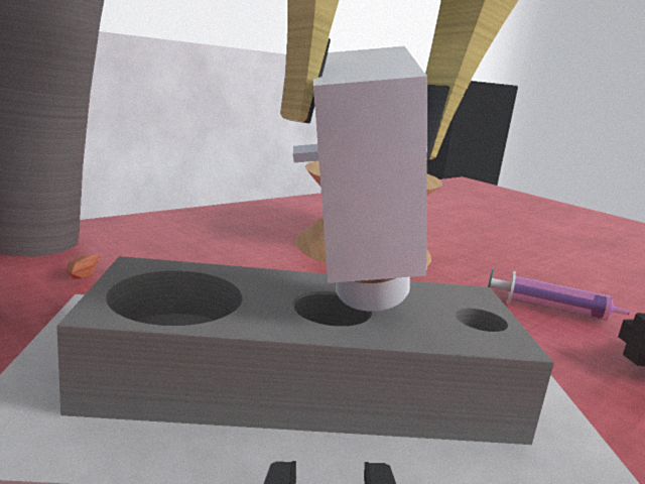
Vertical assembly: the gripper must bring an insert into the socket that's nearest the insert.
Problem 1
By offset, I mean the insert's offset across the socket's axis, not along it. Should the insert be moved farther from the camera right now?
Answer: No
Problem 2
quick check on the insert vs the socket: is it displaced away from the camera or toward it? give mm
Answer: away from the camera, 5.6 mm
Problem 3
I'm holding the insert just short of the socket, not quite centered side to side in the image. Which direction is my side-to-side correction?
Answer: Leftward.
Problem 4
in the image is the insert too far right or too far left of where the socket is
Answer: too far right
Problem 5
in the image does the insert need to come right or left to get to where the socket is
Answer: left
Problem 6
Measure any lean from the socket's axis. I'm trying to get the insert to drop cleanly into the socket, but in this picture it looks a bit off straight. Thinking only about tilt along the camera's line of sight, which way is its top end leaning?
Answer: Toward the camera
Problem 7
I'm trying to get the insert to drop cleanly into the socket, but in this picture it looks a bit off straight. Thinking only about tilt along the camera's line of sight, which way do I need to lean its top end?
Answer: Away from the camera
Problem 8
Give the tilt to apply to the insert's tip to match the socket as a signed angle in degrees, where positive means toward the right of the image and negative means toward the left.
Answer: -9°
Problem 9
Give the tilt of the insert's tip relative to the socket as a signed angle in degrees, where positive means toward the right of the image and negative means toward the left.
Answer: +9°
